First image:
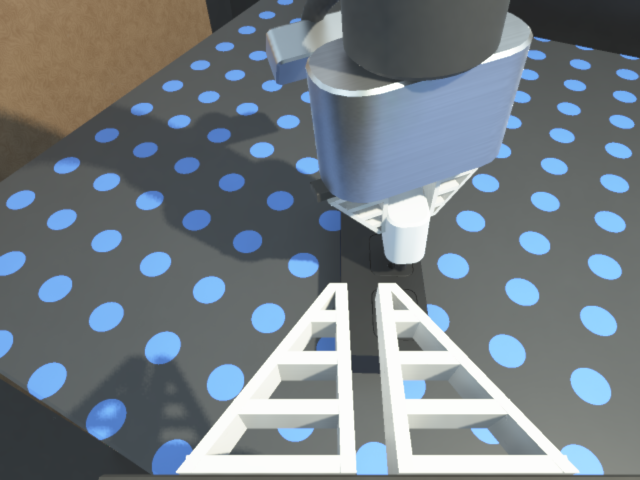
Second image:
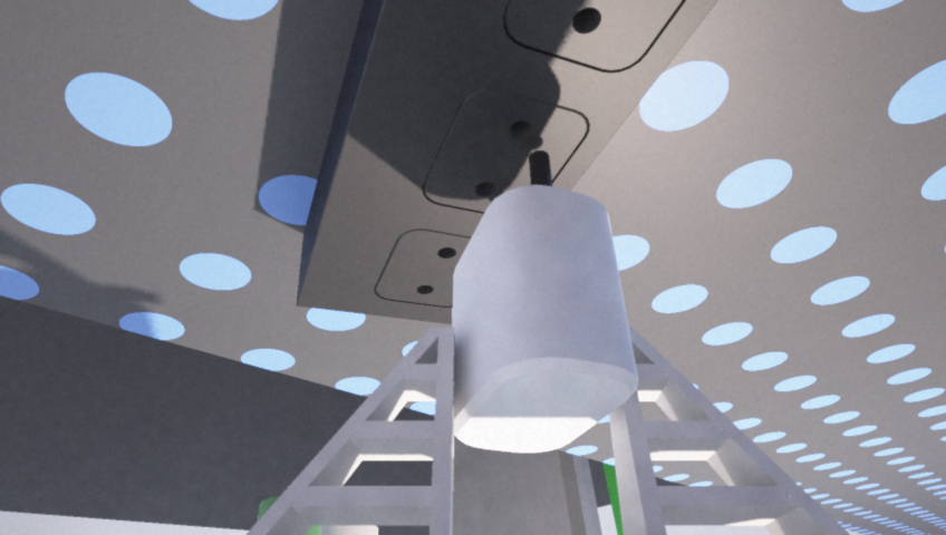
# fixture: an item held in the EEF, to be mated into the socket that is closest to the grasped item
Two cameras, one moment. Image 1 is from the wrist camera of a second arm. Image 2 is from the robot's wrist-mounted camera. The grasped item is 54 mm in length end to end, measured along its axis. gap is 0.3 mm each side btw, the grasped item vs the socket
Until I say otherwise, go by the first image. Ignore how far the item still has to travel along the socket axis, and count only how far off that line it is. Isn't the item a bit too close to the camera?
Yes

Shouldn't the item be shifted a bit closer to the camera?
No

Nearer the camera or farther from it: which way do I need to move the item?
Farther from it.

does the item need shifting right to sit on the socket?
no

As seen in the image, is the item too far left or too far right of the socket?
Too far right

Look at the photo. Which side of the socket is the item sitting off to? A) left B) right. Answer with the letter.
B

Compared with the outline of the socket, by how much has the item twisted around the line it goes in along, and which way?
Anticlockwise, 3°.

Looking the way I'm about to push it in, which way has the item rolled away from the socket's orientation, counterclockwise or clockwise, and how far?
Counterclockwise, 3°.

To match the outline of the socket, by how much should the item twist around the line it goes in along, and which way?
Clockwise, 3°.

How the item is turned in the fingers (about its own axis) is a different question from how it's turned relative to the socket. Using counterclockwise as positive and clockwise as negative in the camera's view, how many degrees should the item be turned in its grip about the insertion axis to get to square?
+19°

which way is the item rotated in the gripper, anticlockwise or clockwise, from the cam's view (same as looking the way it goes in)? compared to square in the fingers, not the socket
clockwise

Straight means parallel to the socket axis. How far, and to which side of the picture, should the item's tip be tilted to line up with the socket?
5° to the left

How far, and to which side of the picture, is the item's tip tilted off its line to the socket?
5° to the right
